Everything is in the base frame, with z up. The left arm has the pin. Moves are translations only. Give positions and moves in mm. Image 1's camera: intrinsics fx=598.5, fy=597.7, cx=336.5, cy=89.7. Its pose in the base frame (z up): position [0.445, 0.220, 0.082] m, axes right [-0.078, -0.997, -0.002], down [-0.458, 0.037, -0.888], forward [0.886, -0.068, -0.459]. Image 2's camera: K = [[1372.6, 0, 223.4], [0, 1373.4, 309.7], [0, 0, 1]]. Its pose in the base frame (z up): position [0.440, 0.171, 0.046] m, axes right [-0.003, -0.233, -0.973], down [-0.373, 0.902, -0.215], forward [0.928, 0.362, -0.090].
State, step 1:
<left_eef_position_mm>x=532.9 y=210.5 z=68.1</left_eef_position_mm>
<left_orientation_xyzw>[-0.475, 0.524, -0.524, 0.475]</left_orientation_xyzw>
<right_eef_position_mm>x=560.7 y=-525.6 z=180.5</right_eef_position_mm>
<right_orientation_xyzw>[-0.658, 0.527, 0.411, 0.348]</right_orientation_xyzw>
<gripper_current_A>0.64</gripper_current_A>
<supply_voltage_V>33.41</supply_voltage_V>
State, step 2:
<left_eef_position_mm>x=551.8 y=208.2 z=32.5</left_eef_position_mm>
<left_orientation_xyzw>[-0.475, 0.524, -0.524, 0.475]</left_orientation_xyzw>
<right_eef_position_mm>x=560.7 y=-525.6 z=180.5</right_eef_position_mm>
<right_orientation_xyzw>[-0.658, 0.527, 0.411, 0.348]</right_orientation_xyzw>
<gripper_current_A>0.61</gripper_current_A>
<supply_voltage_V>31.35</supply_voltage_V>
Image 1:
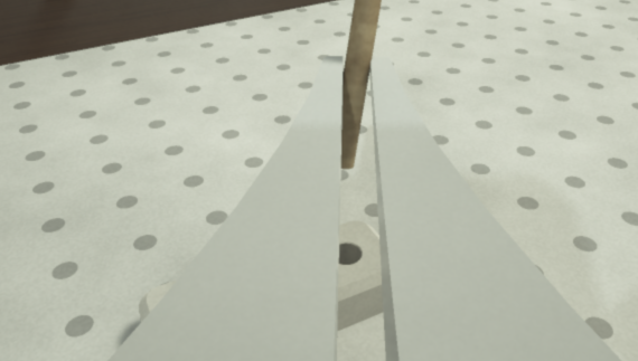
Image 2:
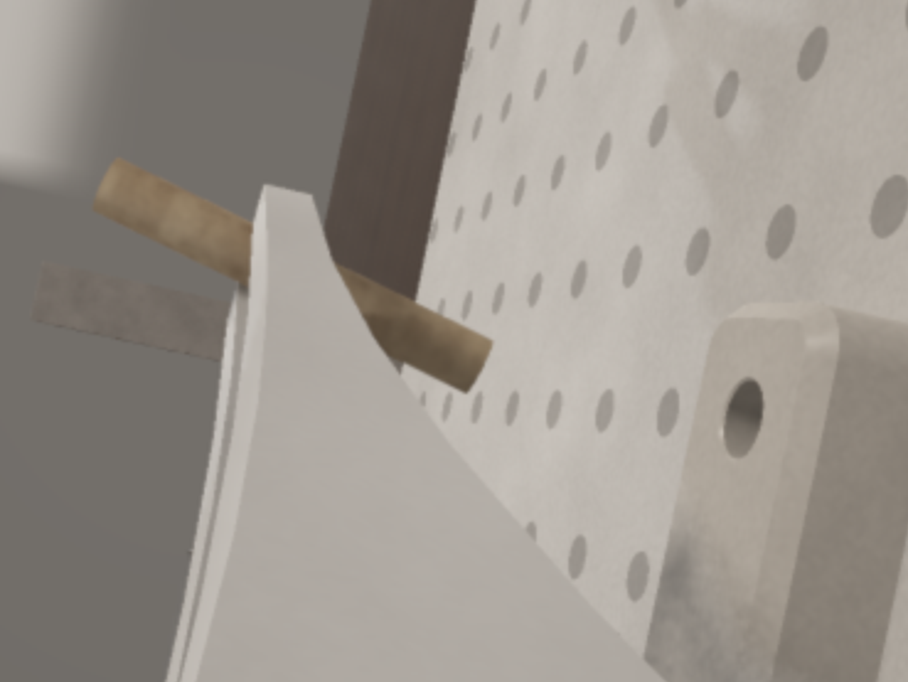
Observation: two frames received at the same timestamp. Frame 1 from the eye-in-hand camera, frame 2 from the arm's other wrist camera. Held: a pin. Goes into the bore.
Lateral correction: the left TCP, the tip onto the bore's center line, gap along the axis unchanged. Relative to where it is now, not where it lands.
x=-1.1 y=-0.9 z=0.0

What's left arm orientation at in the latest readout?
[-0.475, 0.524, -0.524, 0.475]
